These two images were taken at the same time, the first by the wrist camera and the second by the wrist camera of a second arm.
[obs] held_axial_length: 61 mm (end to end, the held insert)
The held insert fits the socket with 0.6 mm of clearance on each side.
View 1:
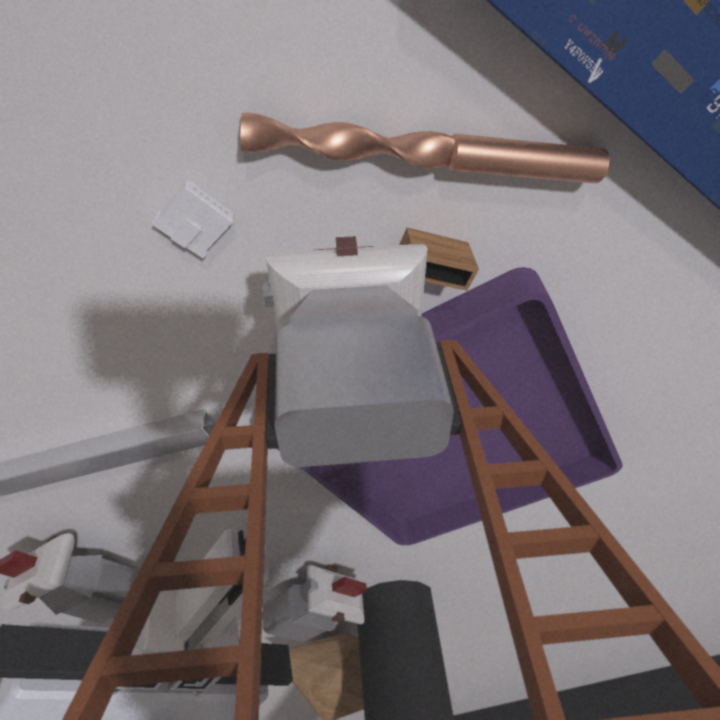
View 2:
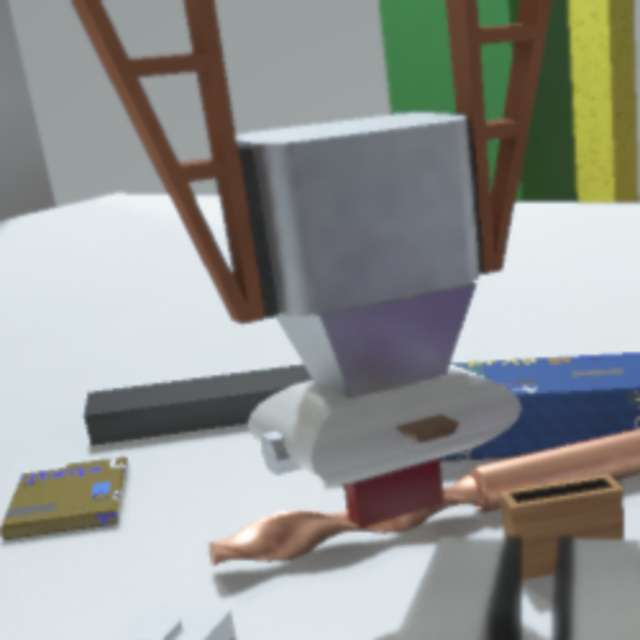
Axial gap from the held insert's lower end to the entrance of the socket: 1 mm
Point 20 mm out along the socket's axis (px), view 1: [456, 318]
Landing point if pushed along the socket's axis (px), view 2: [397, 518]
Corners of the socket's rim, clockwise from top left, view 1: [416, 259], [473, 271], [465, 286], [409, 274]
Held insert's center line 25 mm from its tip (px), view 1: [350, 313]
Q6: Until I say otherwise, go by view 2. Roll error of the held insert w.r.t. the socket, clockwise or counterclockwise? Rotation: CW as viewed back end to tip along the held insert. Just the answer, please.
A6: Counterclockwise
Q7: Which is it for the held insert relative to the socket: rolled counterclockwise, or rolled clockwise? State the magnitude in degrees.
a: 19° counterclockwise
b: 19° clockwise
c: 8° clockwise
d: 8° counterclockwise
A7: a
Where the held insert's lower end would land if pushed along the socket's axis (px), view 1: [343, 251]
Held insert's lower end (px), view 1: [343, 253]
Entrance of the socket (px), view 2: [561, 490]
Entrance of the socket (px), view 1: [441, 273]
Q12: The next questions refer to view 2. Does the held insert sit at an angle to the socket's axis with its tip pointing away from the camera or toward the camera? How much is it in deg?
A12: 0°
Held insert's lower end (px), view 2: [397, 512]
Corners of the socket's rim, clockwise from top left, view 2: [508, 493], [603, 477], [613, 487], [517, 503]
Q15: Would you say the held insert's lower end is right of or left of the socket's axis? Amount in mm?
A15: Left, 29 mm
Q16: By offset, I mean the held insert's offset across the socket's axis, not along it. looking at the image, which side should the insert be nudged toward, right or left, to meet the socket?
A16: right
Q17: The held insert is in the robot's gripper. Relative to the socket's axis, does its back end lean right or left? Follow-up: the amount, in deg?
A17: 0°
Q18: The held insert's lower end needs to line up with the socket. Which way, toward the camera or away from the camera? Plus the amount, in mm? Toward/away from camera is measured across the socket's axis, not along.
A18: Away, 6 mm
